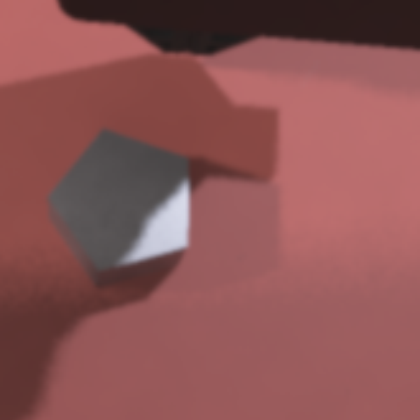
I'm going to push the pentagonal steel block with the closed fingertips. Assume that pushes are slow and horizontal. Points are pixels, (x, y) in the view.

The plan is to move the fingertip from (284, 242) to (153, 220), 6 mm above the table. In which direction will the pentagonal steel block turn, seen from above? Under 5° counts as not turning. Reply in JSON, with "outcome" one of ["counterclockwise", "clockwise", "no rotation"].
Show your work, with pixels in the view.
In the view, it goes mostly left.
The center of mass is at (123, 211). Projected to the push's height, it's at (122, 216).
The push's line passes through the center of mass.
Pushing left, through the center of mass, slides it with almost no turn.
Answer: {"outcome": "no rotation"}
